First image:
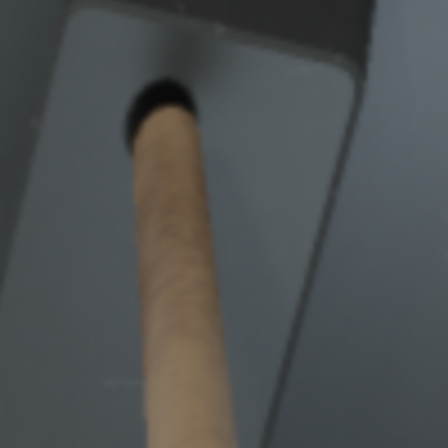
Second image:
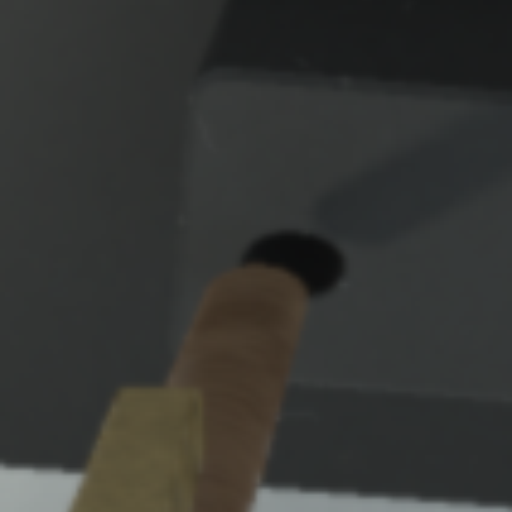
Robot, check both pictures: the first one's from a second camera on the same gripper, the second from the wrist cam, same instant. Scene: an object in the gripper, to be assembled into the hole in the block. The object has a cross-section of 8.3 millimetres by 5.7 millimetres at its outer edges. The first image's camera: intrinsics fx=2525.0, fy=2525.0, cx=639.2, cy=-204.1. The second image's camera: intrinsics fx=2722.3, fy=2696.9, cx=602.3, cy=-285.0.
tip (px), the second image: [256, 299]
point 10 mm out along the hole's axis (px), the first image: [146, 166]
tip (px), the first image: [167, 151]
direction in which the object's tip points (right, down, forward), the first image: [-0.21, -0.27, 0.94]
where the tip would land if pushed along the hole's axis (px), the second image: [269, 248]
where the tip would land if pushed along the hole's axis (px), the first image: [182, 105]
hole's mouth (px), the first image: [161, 124]

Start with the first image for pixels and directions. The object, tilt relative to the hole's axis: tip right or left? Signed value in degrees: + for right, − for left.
-9.0

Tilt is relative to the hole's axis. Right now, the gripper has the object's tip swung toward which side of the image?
Left

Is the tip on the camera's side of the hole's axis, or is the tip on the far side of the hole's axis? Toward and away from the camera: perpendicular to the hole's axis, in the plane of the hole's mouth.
camera's side

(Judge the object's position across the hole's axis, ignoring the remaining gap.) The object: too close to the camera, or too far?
Too close
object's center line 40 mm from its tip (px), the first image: [186, 381]
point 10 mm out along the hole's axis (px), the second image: [283, 313]

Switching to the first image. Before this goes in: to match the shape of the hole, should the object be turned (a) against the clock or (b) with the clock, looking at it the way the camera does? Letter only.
b

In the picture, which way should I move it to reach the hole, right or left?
left

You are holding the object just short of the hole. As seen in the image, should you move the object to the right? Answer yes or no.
No
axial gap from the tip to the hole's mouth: 11 mm
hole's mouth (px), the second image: [294, 266]
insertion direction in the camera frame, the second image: [-0.03, -0.18, 0.98]
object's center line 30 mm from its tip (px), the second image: [219, 404]
